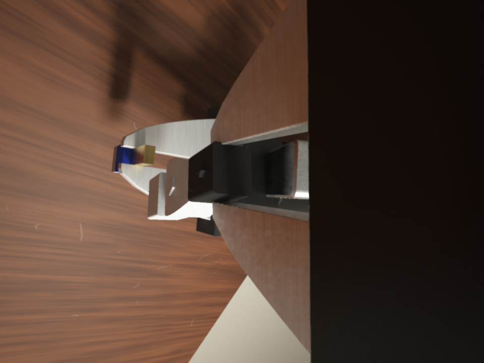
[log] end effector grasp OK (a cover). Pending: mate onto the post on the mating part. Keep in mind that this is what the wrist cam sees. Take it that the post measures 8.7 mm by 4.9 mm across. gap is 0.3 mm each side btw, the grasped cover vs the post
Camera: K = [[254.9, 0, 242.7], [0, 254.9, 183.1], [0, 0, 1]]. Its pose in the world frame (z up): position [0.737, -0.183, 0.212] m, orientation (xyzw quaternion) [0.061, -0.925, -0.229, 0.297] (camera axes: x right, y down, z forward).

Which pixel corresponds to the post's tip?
(149, 154)
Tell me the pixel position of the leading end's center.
(164, 200)
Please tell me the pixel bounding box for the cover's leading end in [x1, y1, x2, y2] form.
[147, 179, 179, 220]
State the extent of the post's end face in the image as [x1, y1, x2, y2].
[143, 144, 155, 164]
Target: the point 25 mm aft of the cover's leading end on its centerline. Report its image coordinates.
(185, 190)
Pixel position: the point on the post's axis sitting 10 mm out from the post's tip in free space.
(155, 153)
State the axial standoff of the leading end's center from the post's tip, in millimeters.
2
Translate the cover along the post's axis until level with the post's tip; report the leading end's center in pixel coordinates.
(162, 199)
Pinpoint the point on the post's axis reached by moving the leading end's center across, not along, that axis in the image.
(150, 154)
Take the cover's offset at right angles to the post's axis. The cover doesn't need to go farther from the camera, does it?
No, it doesn't.
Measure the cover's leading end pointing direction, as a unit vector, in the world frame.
[0.02, 0.63, -0.78]
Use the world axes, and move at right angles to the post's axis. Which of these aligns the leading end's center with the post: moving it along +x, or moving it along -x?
+x
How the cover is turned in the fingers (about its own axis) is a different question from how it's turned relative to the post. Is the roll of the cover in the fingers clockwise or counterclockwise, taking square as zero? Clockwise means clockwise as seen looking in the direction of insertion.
clockwise
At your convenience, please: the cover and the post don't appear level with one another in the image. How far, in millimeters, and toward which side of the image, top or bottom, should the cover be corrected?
Toward the top, 21 mm
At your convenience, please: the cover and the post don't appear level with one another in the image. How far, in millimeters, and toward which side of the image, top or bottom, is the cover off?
Toward the bottom, 21 mm
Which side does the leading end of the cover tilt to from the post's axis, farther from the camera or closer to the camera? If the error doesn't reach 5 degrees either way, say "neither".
neither
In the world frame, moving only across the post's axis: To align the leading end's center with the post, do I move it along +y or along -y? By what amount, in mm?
19 mm -y
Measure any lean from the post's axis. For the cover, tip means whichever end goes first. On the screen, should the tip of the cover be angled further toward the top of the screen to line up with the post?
Yes
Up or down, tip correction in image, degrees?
Up 13°
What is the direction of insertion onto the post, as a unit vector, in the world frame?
[0.00, 0.44, -0.90]
